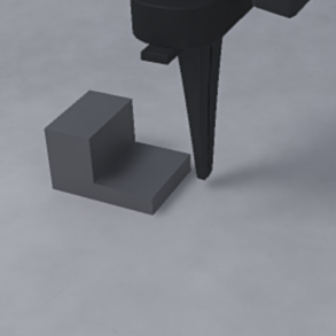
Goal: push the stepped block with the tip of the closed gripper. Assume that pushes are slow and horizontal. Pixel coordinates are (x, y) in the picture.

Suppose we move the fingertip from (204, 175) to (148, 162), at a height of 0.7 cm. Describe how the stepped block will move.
It slides, and turns counterclockwise by about 5° (seen from above).
